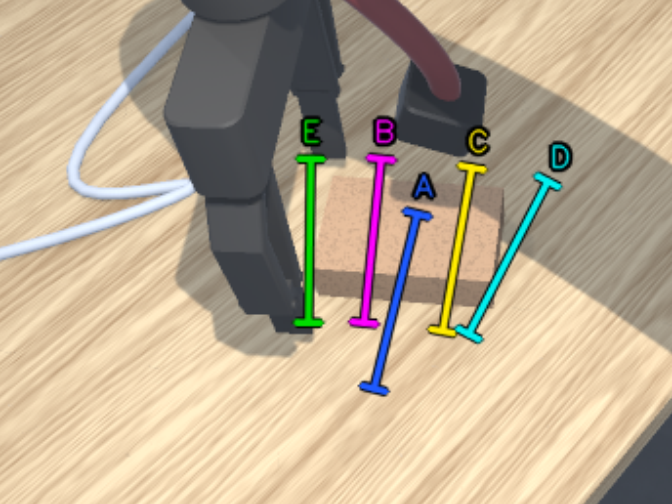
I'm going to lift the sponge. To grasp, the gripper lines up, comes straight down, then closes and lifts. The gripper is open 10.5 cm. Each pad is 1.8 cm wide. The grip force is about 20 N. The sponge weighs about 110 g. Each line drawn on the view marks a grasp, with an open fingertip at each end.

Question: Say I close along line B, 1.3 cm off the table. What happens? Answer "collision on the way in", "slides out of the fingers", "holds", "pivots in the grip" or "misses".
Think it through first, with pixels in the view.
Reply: Open fingertips: (364, 322) and (381, 158)
Way in: clear.
The fingers overlap it by 1.2 cm from their tips.
Width at the pads: 6.0 cm
Once gripped, the pads press on it about 5° from head-on.
Weight: about 110 g
Center of mass: (411, 241), 2.1 cm horizontally from the middle of where it's gripped
The pads can hold that.
Answer: holds
